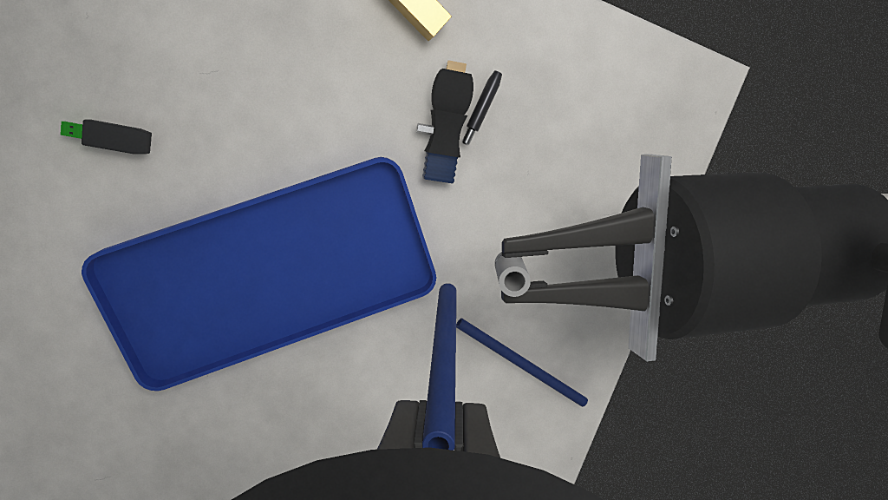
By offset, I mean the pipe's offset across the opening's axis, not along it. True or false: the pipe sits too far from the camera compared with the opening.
True

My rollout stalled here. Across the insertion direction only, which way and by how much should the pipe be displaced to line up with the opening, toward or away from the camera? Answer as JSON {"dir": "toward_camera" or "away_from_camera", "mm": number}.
{"dir": "toward_camera", "mm": 0.8}

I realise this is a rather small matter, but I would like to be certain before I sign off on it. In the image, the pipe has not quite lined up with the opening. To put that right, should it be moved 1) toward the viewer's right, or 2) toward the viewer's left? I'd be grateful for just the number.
1

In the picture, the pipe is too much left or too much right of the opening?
Too much left

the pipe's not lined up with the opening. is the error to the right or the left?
to the left
